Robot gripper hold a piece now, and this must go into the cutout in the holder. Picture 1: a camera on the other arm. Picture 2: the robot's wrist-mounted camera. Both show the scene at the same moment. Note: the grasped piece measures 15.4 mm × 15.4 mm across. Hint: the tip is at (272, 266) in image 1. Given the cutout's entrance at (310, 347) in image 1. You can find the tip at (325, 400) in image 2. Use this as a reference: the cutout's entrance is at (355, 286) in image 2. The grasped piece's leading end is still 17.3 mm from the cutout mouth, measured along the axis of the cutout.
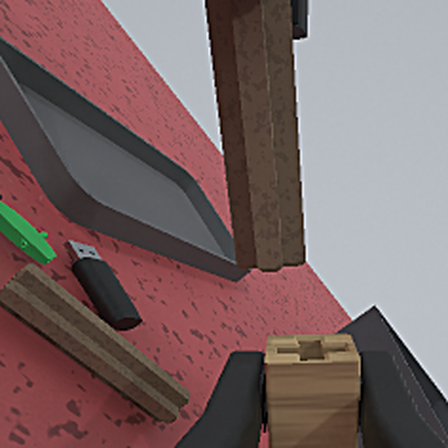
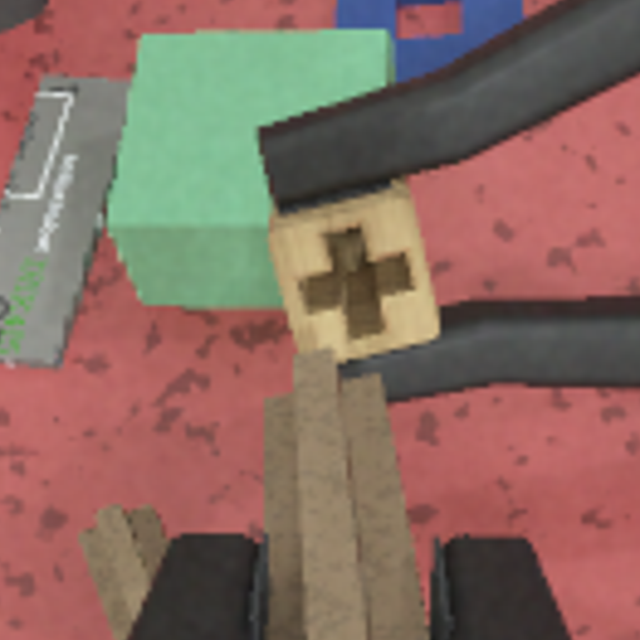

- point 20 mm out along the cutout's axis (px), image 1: (310, 258)
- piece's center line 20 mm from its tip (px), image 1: (263, 169)
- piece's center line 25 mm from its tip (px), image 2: (334, 494)
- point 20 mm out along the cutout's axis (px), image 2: (360, 336)
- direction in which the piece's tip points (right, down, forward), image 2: [-0.05, -0.56, 0.83]
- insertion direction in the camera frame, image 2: [-0.02, -0.53, 0.85]
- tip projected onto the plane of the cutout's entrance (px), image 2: (324, 352)
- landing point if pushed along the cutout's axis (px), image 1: (275, 339)

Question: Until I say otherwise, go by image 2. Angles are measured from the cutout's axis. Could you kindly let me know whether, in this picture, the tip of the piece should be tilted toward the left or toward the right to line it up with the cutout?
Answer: The tip should be tilted toward the right.

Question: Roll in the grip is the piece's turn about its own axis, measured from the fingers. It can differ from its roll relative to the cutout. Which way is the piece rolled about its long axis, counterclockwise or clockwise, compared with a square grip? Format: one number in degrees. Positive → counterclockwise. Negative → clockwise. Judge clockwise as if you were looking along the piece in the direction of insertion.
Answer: 12

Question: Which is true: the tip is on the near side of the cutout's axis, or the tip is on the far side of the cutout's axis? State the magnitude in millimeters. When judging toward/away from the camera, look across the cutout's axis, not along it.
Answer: 9.4 mm to the far side

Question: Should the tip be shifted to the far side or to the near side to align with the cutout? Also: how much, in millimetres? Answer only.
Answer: 9.4 mm to the near side

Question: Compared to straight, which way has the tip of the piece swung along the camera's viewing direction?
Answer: Toward the camera

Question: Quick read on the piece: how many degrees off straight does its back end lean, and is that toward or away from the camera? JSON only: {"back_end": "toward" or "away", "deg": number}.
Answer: {"back_end": "away", "deg": 3}

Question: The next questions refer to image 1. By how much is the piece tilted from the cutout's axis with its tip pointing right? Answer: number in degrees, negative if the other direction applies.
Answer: 3

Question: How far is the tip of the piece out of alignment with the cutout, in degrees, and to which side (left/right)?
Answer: 3 degrees, right
